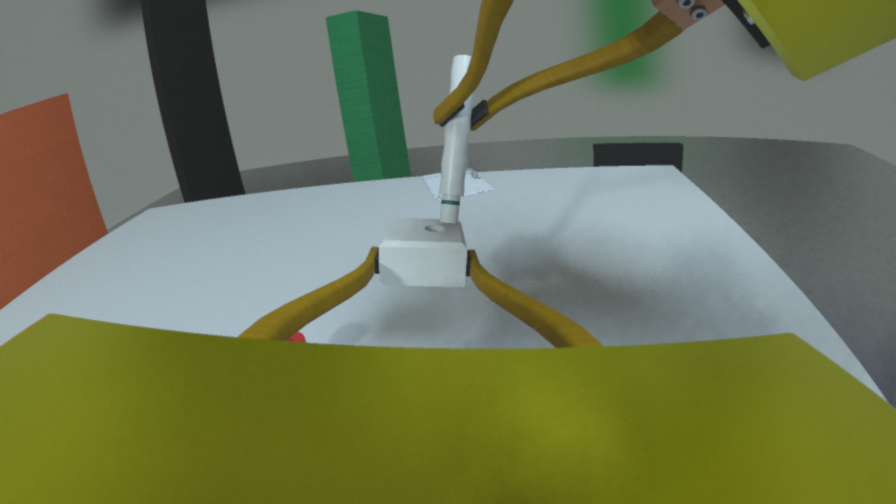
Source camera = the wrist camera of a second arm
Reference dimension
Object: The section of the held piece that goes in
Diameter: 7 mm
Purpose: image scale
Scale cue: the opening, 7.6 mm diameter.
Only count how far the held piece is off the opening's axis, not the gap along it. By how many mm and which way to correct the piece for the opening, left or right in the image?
5.0 mm left
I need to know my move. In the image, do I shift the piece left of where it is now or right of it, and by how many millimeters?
Left of it, 5.0 mm
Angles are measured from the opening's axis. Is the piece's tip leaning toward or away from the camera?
It's leaning toward the camera.
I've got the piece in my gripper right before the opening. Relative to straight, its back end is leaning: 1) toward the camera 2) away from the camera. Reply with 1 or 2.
2
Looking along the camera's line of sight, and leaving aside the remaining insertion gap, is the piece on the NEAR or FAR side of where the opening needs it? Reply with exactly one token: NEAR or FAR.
FAR
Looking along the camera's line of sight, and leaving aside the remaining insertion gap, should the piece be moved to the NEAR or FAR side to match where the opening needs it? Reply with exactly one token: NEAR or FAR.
NEAR
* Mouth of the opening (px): [434, 228]
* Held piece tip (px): [448, 222]
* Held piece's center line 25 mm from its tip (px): [455, 156]
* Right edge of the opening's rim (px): [445, 228]
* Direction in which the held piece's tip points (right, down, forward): [-0.10, 0.99, 0.08]
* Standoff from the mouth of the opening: 1.5 mm
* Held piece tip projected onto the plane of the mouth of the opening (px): [448, 226]
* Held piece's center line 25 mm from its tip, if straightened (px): [452, 156]
